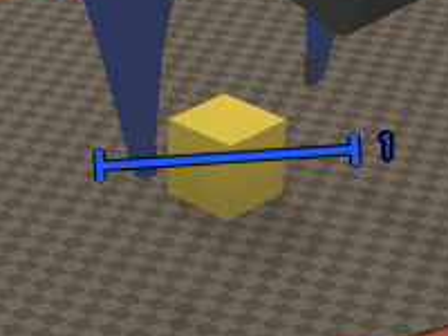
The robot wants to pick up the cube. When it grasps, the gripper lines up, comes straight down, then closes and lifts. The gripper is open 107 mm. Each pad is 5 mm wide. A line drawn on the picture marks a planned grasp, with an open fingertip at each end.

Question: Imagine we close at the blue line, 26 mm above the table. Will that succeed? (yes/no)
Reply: no
